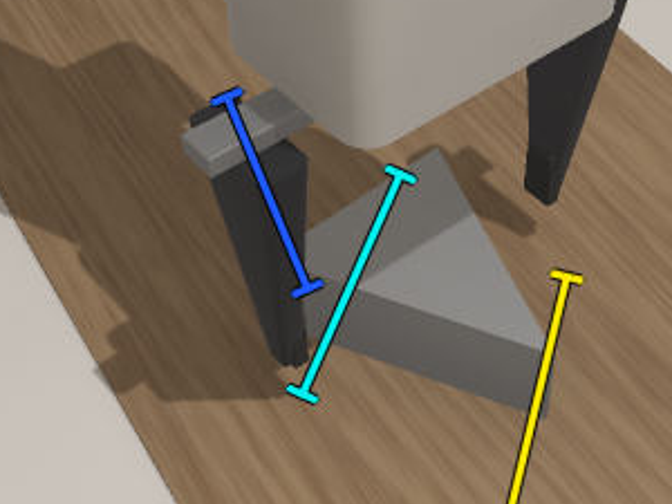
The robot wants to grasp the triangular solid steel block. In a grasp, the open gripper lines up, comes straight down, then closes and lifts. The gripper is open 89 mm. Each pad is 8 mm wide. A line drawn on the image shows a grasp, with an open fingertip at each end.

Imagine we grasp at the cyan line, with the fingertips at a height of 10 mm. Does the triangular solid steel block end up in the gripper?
No
